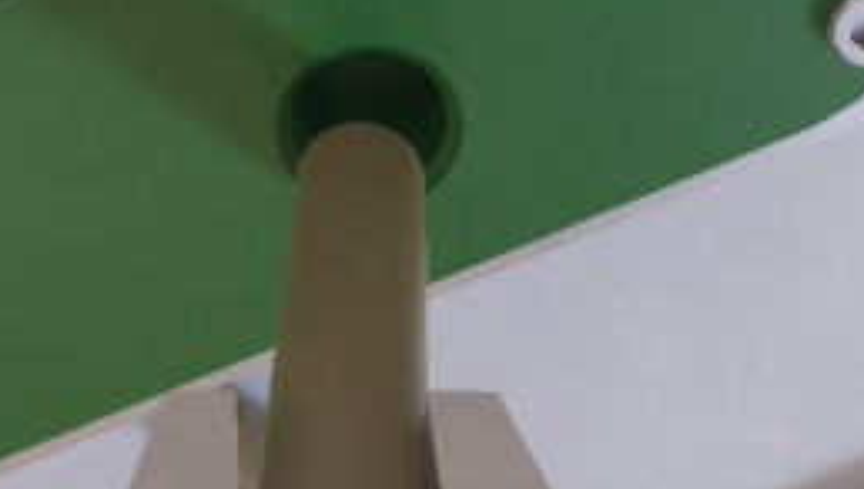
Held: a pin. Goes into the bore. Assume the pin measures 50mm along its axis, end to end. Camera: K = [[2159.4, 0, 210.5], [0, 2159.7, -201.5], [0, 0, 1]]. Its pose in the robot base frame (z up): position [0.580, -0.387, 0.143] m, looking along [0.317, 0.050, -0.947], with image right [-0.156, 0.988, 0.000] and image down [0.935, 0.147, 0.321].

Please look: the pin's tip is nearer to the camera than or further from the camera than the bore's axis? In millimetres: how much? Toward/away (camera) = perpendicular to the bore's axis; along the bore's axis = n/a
further, 1.9 mm

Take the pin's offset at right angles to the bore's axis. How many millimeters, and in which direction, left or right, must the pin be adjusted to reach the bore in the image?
1.0 mm, right

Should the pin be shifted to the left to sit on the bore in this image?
No

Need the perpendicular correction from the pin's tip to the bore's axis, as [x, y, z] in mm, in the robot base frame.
[-2.1, 0.4, 0.0]

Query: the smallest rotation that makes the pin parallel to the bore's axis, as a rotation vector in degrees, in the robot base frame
[-6, 3, 0]

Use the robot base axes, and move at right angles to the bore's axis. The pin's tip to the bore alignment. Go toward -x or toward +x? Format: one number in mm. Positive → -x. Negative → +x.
2.1

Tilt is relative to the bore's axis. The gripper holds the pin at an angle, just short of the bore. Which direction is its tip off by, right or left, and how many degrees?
Right, 4 degrees

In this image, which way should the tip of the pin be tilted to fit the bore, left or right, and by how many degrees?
Left, 4 degrees

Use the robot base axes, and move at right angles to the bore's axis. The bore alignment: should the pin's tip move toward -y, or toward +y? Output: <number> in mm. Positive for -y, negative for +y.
-0.4

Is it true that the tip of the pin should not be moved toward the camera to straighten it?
No

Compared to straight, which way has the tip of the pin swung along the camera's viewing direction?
Away from the camera

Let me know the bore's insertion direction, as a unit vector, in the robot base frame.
[0.00, 0.00, -1.00]

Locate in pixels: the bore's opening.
[369, 128]

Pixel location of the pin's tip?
[360, 179]

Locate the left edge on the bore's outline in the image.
[291, 139]

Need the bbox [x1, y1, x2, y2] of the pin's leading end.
[296, 119, 425, 238]

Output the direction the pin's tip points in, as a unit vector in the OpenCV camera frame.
[0.09, -0.25, 0.96]

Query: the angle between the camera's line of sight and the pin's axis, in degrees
25°

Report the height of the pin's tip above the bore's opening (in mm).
2.9 mm

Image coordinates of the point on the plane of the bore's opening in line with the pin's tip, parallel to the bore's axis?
[357, 157]
